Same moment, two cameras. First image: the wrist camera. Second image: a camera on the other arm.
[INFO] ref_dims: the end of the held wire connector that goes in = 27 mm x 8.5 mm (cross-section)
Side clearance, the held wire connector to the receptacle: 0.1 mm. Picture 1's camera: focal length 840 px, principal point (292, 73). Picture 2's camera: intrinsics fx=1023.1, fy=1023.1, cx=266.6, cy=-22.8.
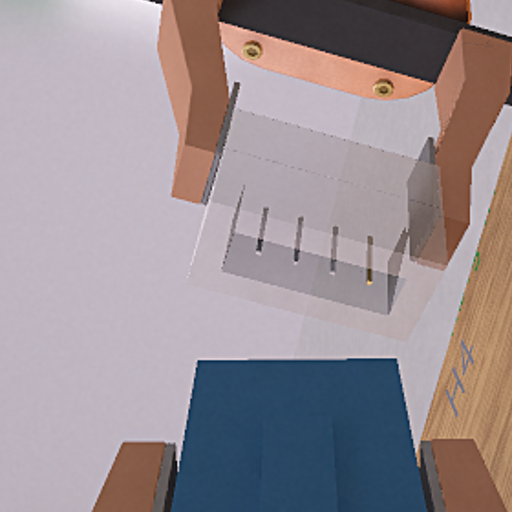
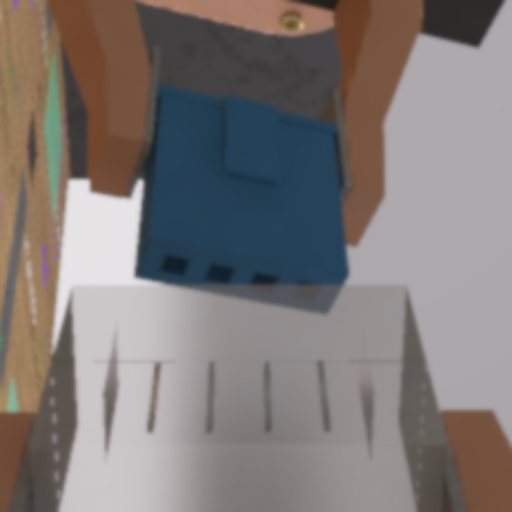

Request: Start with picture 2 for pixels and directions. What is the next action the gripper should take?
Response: Tilt the held wire connector's back end 17° away from the viewer, pivoting on its leading end. Twist it 17° clockwise, as seen from its back end. Shift the held wire connector 2.2 mm toward the viewer. Then push it straight in.
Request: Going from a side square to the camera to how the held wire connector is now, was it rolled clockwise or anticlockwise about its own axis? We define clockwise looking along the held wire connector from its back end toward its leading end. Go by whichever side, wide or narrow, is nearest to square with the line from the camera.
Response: anticlockwise
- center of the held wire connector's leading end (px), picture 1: (297, 384)
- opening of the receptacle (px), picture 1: (313, 275)
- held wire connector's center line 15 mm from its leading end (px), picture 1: (298, 464)
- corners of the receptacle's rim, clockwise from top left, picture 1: (234, 232), (407, 279), (388, 315), (221, 271)
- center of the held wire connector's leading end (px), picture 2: (241, 278)
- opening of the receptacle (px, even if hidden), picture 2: (239, 355)
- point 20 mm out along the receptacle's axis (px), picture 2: (239, 256)
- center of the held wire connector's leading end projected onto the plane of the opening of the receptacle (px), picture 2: (241, 372)
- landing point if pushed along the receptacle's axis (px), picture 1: (307, 284)
